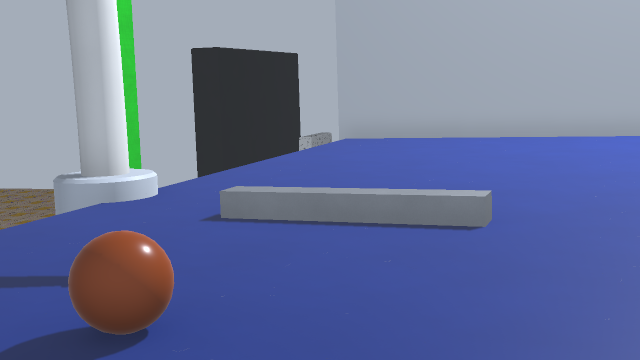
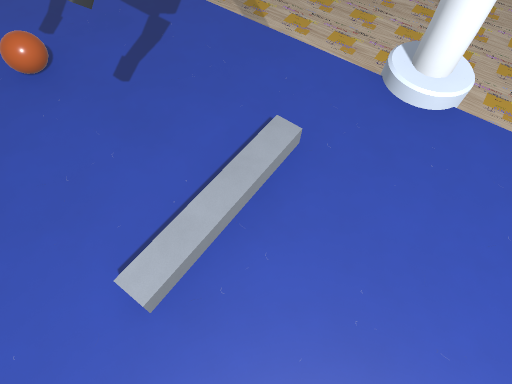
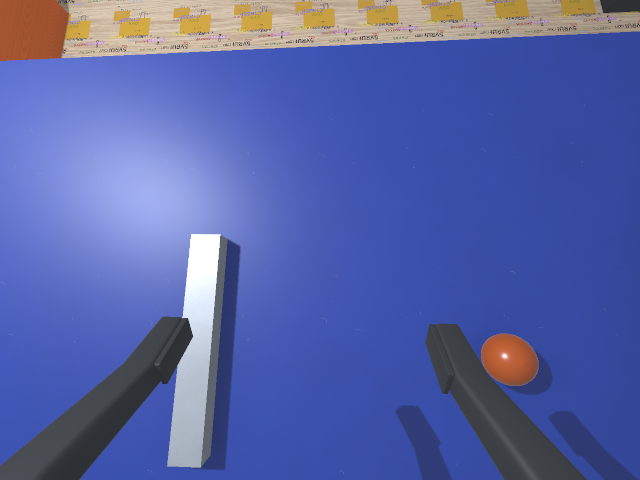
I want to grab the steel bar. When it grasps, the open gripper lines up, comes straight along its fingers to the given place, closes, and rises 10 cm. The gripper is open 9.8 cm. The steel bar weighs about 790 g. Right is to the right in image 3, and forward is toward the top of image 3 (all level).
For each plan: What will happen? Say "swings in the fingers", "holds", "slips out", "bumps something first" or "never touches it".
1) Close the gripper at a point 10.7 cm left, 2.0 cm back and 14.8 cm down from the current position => holds
